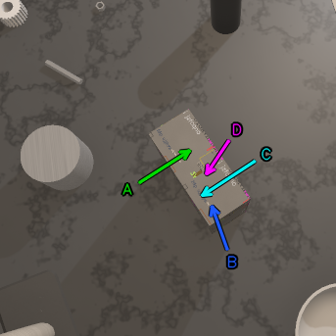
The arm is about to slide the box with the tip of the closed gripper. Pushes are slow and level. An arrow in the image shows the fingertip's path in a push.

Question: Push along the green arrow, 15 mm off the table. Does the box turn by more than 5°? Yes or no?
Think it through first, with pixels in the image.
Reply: The push goes from (139, 182) to (189, 151).
In the image, it goes mostly right.
The center of mass is at (201, 175). Projected to the push's height, it's at (202, 181).
The push's line passes above the center of mass.
Pushing right, above the center of mass, turns it clockwise.
Answer: Yes
